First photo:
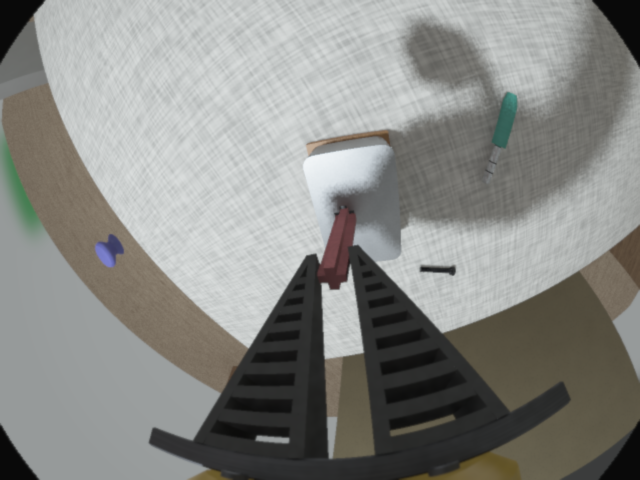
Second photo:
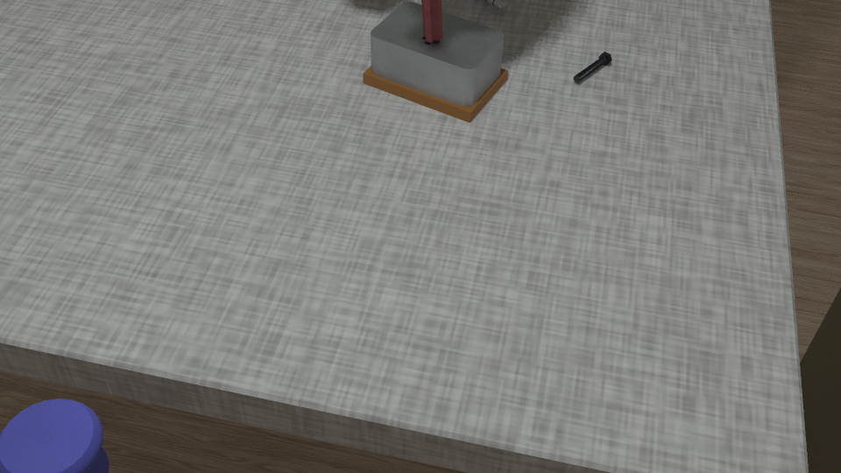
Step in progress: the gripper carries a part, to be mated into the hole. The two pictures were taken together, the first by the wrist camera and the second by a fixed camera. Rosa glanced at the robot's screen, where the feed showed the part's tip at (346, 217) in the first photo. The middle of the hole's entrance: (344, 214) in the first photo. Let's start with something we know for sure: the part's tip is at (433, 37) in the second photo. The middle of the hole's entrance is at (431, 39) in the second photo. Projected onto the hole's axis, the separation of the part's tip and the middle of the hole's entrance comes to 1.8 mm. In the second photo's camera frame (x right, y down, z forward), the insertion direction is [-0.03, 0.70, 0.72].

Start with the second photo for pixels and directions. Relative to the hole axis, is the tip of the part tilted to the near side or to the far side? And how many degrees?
far side, 2 deg
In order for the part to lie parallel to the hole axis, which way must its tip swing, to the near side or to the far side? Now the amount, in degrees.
near side, 2 deg
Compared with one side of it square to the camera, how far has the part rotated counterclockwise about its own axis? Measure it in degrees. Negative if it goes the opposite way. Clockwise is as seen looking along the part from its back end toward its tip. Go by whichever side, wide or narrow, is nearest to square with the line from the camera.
-30
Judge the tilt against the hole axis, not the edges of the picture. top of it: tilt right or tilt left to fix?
right
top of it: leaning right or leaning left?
left
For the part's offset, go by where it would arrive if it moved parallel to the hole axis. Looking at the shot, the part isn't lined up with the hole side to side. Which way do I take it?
Left
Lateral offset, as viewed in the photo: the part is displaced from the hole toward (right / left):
Right
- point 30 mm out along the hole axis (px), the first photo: (342, 246)
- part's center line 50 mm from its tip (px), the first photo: (332, 277)
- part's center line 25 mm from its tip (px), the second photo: (431, 2)
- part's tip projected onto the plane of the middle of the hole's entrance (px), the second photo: (433, 39)
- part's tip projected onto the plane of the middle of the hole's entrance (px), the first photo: (346, 216)
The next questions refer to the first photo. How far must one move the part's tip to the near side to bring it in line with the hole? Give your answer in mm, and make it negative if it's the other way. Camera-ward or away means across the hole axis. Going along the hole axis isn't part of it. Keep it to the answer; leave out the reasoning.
0.8
